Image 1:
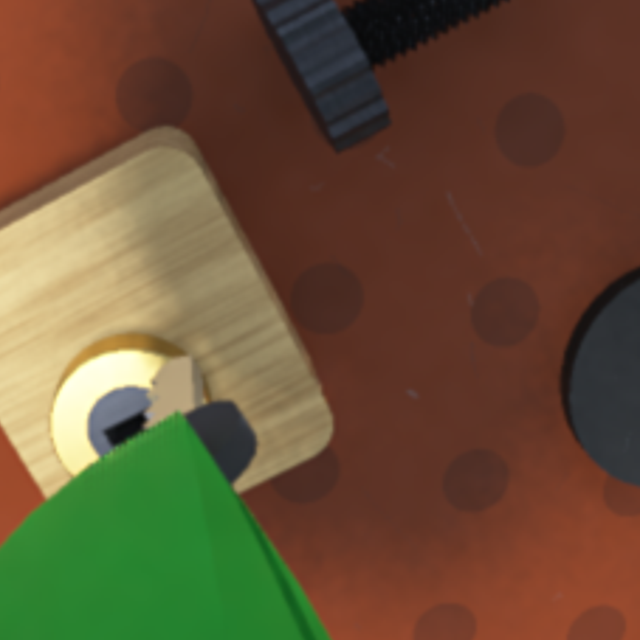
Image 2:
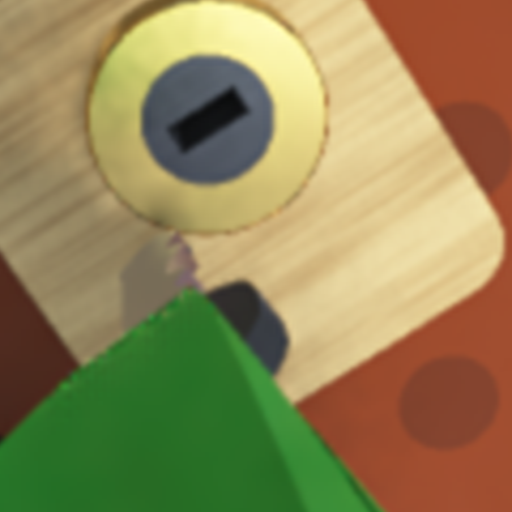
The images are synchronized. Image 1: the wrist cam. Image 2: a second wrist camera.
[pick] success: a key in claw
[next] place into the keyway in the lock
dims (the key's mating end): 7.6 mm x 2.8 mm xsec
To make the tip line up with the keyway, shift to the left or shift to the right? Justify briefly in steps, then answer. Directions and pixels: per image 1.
Tip at [172, 370], keyway at [131, 427]
Gap along the axis ≈ 6.4 mm
Pushed straight in, it lands at [172, 356]
Its miss has a component of 38.3 px to the right
Scale that way ≈ 6.83 px/mm
Offset = 38.3 / 6.83 = 5.6 mm
So: Left
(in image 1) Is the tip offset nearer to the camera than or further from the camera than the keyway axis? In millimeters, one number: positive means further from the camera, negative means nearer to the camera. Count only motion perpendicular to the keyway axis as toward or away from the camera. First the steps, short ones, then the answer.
Image 1: tip at [172, 370], keyway at [131, 427]
Image 2: tip at [159, 250], keyway at [208, 119]
Let g be the gap along the axis, d the offset away from image 1's camera, and s the offset to the right in image 1
s ≈ 5.6 mm
In image 1 it looks -8.5 mm out along the axis: 0.36 g + 0.93 d - 0.04 s = -8.5
In image 2 it looks 11.1 mm out along the axis: 0.24 g - 0.95 d - 0.22 s = 11.1
Solving: g = 6.4 mm, d = -11.4 mm
So: -11.4
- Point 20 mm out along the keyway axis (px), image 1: [126, 482]
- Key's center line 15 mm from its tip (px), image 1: [173, 407]
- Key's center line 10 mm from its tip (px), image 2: [163, 283]
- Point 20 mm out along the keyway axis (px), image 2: [222, 171]
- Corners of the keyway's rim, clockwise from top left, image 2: [164, 128], [233, 84], [251, 111], [182, 155]
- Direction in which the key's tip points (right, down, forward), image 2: [0.00, -0.17, 0.98]
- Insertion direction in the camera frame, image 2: [0.00, -0.17, 0.98]
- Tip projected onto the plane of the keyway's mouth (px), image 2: [156, 231]
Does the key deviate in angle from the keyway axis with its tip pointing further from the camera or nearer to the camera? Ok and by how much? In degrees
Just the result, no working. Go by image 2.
0°
